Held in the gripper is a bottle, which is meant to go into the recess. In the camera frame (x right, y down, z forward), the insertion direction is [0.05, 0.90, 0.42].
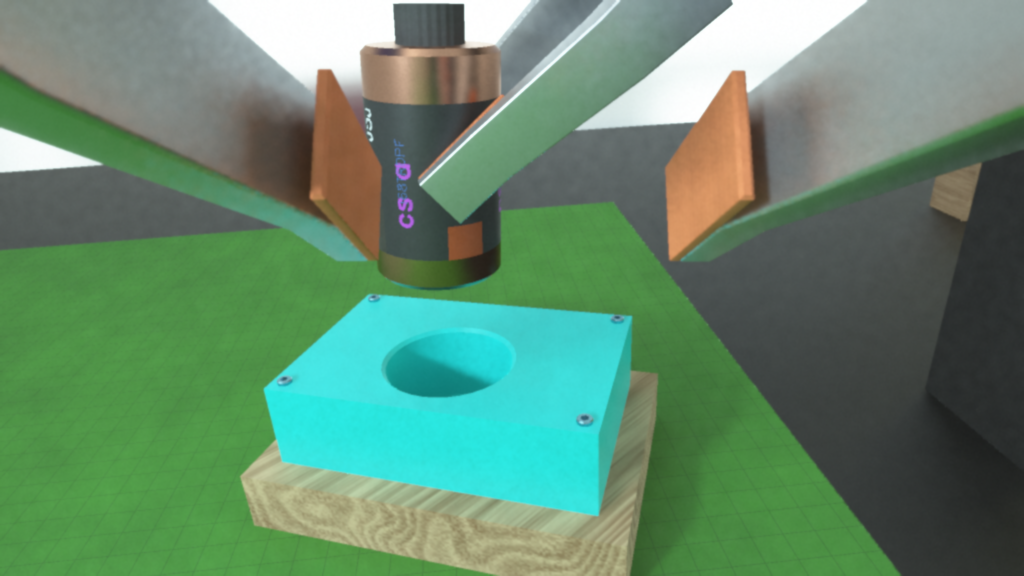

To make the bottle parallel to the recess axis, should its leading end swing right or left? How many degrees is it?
Right, 3°

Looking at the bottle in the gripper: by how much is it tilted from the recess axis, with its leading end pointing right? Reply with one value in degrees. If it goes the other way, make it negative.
-3

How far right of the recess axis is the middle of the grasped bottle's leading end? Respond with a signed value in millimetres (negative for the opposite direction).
0.3

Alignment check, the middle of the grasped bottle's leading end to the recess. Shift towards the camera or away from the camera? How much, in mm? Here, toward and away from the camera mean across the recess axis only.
Towards, 2.6 mm
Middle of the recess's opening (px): (449, 359)
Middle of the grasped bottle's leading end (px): (439, 267)
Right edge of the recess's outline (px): (511, 351)
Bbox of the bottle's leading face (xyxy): [383, 247, 495, 290]
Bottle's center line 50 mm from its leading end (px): (434, 131)

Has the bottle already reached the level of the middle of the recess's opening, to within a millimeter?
No
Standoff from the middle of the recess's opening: 38.0 mm
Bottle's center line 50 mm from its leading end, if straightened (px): (425, 131)
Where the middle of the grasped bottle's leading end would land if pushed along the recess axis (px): (449, 355)
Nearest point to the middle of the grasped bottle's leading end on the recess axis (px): (439, 270)
